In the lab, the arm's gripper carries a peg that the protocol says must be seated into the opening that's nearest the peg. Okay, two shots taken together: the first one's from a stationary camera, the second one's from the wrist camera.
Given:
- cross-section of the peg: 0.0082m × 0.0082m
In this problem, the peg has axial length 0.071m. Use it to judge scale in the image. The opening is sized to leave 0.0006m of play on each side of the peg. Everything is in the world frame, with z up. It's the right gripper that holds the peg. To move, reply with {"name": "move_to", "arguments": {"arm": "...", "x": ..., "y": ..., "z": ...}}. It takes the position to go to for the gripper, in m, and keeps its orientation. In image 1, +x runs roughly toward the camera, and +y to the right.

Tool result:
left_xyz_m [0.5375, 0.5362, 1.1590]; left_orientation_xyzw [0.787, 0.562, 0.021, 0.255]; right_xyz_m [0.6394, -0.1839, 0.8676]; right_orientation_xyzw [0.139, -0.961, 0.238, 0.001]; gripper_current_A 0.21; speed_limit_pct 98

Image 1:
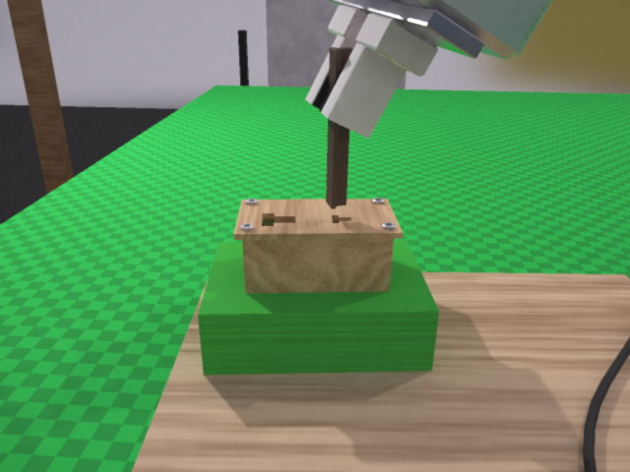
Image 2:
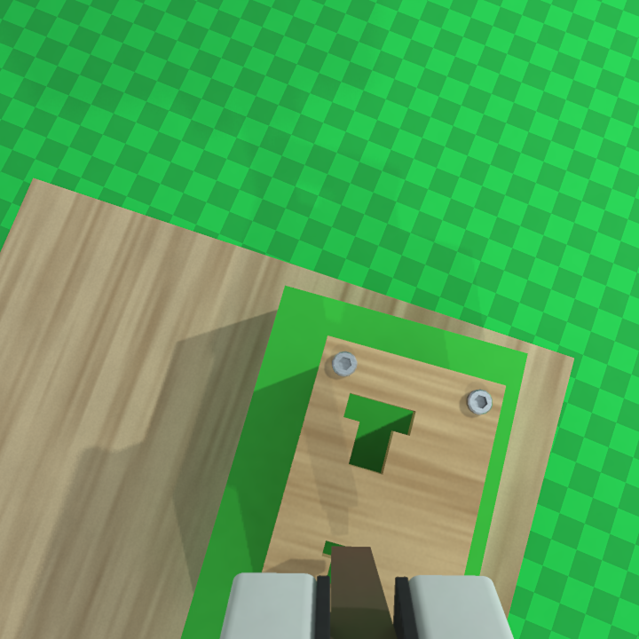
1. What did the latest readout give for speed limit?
98%
